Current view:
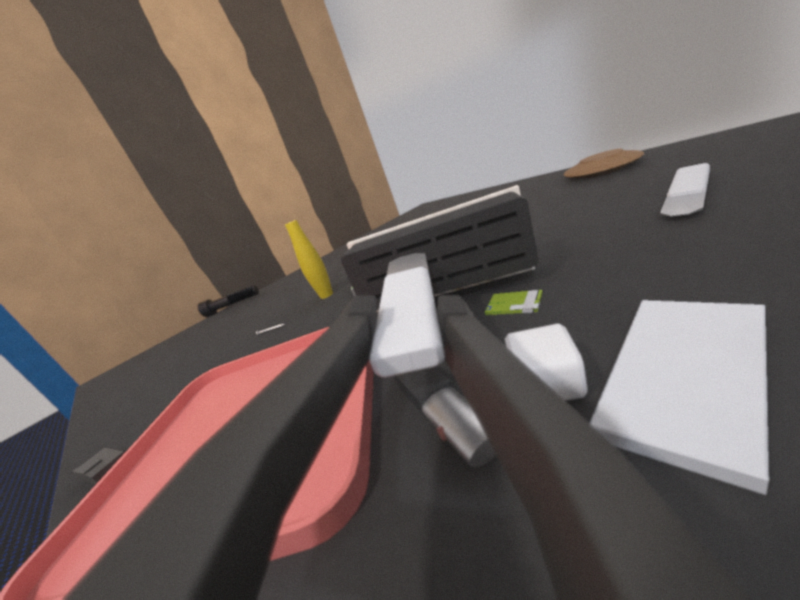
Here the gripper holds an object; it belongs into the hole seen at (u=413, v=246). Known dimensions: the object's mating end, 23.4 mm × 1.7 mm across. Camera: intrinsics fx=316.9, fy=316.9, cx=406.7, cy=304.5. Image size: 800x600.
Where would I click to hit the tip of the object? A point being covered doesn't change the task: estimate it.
[407, 256]
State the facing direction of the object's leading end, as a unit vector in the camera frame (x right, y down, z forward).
[0.00, -0.41, 0.91]
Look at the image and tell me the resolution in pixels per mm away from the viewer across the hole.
1.4
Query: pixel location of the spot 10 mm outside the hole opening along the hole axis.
[412, 250]
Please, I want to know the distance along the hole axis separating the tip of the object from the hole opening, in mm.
8.2 mm
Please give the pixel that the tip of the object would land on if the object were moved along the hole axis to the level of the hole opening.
[408, 252]
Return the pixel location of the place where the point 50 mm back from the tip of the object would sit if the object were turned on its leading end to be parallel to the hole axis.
[397, 285]
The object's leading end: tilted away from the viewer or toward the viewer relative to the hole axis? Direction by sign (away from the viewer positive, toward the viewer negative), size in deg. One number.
4
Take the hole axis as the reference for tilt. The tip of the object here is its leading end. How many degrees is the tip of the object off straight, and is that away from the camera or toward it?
4°, away from the camera
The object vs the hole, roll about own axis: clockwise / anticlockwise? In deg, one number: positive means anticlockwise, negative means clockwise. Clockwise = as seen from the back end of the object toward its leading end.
-5
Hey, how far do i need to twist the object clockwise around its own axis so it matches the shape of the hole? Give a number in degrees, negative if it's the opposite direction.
-5
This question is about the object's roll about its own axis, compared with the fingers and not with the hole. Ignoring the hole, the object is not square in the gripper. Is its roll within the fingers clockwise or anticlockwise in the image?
Anticlockwise
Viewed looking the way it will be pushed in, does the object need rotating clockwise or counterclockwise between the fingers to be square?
clockwise
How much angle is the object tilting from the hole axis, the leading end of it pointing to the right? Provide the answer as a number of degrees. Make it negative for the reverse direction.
-5
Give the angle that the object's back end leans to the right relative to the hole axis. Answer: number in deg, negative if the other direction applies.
5
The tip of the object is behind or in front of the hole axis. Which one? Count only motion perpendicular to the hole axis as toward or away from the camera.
Behind
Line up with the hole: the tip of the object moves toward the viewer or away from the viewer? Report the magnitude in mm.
Toward, 5.2 mm
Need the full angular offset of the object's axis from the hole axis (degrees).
6°
